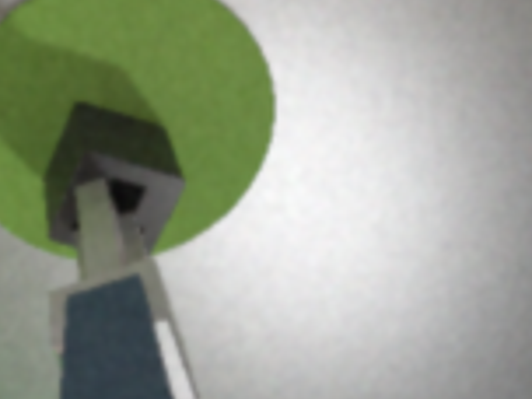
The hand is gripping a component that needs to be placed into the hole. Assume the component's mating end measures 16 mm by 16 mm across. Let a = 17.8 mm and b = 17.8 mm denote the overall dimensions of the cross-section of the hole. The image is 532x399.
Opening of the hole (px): (116, 211)
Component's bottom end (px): (99, 208)
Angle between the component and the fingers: 5 deg
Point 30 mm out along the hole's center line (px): (131, 283)
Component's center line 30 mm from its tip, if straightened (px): (112, 281)
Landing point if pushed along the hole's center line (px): (98, 206)

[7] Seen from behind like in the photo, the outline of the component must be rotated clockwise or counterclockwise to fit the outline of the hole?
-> clockwise

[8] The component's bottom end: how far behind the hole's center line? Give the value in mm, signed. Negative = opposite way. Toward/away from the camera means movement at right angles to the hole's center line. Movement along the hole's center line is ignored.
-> -2.4

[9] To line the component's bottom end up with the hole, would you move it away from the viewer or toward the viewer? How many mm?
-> Away, 2.4 mm

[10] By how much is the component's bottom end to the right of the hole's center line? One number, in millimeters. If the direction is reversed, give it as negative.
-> -4.2

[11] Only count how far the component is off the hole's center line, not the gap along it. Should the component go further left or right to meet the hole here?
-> right

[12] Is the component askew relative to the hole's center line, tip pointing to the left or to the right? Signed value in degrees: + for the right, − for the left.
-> 0
